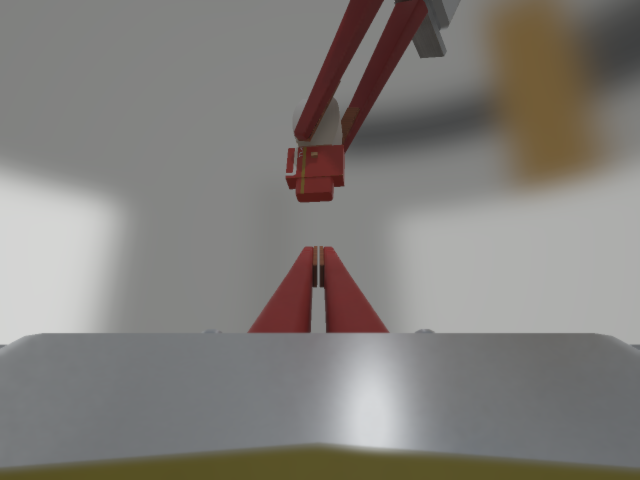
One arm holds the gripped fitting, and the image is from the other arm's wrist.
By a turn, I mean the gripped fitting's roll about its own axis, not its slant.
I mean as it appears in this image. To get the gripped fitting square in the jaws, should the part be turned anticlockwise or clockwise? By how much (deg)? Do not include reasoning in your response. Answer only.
Anticlockwise, 23.0 deg

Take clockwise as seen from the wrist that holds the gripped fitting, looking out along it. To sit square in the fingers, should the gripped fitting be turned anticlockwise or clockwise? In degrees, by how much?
Clockwise, 23.0 deg

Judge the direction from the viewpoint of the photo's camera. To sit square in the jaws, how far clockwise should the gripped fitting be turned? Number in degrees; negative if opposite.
-23.0

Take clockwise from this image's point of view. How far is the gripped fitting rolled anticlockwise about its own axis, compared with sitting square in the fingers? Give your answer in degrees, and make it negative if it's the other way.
-23.0
